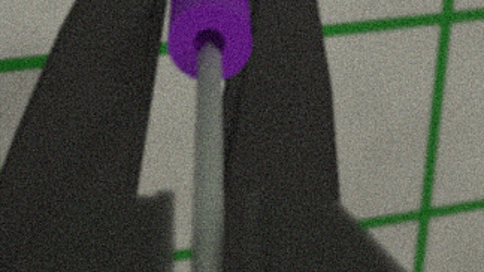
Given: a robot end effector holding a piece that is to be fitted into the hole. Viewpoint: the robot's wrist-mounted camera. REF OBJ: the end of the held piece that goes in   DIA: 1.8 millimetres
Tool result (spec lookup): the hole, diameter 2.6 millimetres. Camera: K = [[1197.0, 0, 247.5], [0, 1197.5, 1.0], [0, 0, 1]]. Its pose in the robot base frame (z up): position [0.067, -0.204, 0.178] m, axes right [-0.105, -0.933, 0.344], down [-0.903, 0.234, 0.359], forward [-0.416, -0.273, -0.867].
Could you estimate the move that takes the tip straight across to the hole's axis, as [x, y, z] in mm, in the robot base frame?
[0.0, 0.0, 0.0]

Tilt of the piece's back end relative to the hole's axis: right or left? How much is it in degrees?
Left, 1°

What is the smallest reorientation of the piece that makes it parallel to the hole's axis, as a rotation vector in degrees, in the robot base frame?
[1, 0, 0]

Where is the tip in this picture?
[209, 44]

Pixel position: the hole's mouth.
[209, 43]

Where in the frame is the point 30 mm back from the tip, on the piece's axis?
[207, 263]

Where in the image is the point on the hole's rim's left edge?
[193, 43]

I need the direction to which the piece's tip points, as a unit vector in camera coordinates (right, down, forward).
[-0.03, -0.37, 0.93]

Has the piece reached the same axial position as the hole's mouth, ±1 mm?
Yes

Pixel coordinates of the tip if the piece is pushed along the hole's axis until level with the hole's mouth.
[209, 43]
